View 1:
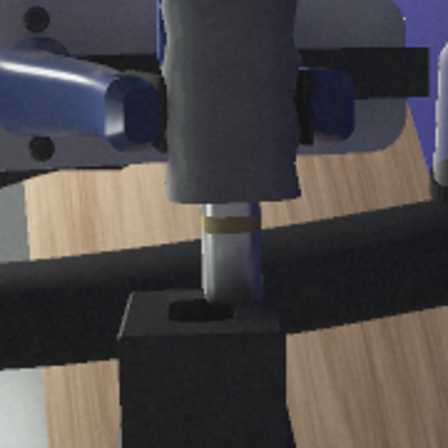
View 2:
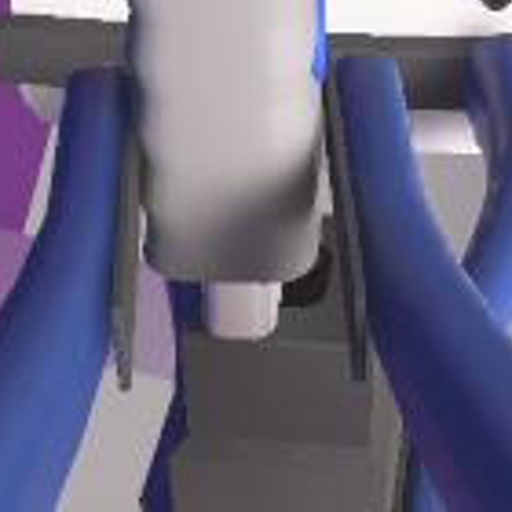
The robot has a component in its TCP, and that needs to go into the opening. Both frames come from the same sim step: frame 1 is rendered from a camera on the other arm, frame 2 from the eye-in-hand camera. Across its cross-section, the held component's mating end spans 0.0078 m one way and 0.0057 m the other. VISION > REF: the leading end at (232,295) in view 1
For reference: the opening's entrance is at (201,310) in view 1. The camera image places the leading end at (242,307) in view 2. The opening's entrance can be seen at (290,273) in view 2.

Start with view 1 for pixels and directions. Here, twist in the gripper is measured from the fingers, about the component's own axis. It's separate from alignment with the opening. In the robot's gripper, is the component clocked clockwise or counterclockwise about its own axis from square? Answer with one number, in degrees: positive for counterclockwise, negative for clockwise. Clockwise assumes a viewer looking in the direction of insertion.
-7.0
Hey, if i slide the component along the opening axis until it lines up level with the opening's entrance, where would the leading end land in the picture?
(232,296)
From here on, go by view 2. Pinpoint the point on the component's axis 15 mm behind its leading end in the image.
(235,166)
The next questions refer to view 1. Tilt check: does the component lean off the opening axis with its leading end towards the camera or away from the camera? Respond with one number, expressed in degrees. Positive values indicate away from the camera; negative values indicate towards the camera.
0.0
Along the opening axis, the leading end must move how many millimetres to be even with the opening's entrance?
0.2 mm
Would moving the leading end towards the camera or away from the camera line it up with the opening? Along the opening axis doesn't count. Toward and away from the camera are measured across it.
Towards
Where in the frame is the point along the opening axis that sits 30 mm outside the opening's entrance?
(192,3)
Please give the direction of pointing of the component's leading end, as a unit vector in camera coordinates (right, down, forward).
[0.03, 0.99, 0.13]
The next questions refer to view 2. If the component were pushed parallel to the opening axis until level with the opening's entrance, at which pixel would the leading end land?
(243,308)
